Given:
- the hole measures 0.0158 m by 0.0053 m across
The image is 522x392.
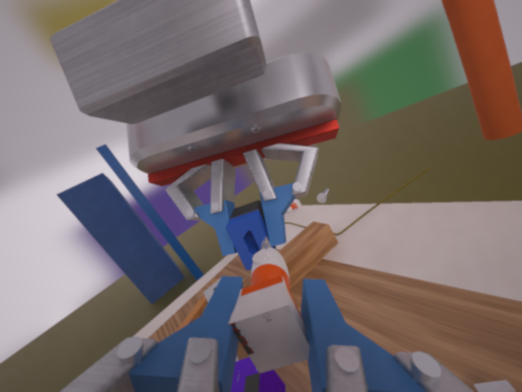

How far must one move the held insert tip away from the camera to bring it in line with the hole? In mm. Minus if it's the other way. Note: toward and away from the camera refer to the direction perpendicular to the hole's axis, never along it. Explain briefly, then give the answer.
Tip at (268, 249), hole at (251, 244)
Gap along the axis ≈ 10.4 mm
Pushed straight in, it lands at (269, 237)
Its miss has a component of 8.7 px towards the camera
Scale that way ≈ 1.73 px/mm
Offset = 8.7 / 1.73 = 5.0 mm
Answer: 5.0

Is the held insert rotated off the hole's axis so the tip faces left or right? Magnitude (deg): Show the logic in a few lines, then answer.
Tip at (268, 249)
30 mm back along its center line: (271, 304)
If it were straight, that would be at (267, 305)
The difference has a component of 3.3 px right
At about 3.19 px/mm, that's 3.3 / 3.19 = 1.0 mm
Its tail end leans asin(1.0 / 30) = 2° that way, so its tip points left
Answer: 2 deg left

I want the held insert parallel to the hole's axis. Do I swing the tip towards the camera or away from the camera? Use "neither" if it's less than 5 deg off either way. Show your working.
If it were straight, the held insert would be seen about 34° from end-on
It's seen about 33° from end-on
Its tail end leans 34 - 33 = 1° towards the camera, so its tip points away from the camera
Answer: neither
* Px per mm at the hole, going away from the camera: 1.7
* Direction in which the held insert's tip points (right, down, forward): [0.01, -0.32, 0.95]
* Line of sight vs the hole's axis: 33 deg
